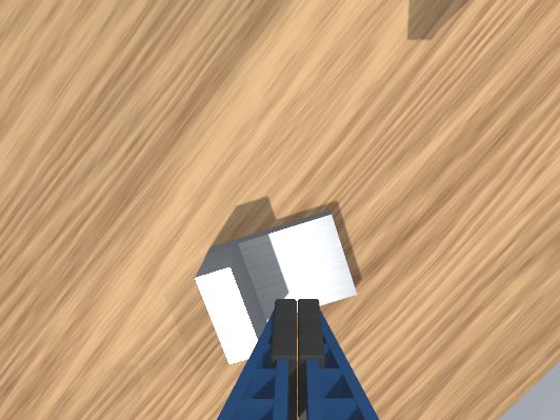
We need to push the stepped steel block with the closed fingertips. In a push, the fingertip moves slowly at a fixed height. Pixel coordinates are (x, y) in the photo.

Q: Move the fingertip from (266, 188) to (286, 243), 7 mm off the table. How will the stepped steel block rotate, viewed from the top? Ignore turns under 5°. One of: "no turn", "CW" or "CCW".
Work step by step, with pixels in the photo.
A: In the photo, it goes mostly down.
The center of mass is at (260, 284). Projected to the push's height, it's at (261, 278).
The push's line passes right of the center of mass.
Pushing down, right of the center of mass, turns it clockwise.
Answer: CW
